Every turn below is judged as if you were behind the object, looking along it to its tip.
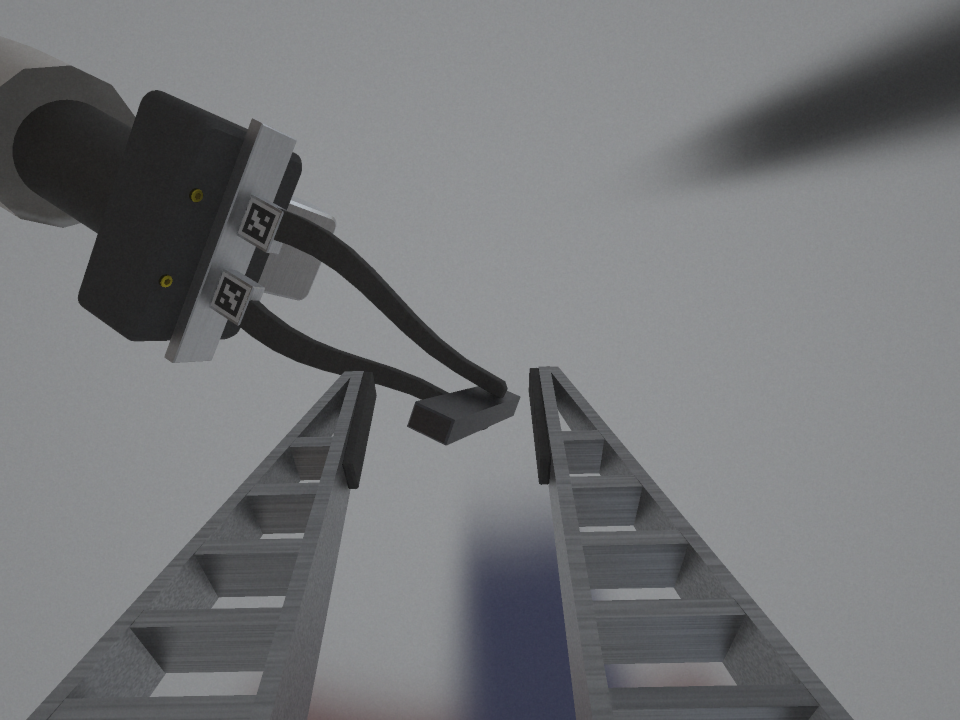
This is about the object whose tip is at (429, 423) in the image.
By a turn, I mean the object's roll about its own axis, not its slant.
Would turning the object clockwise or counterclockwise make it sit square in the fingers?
counterclockwise
